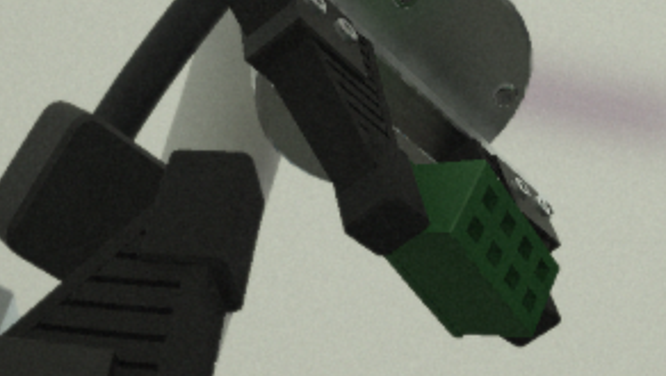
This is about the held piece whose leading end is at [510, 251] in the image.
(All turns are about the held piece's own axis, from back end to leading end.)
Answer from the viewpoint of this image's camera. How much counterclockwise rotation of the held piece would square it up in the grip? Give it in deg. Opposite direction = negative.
14

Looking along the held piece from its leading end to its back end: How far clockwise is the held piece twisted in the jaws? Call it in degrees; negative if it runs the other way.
14
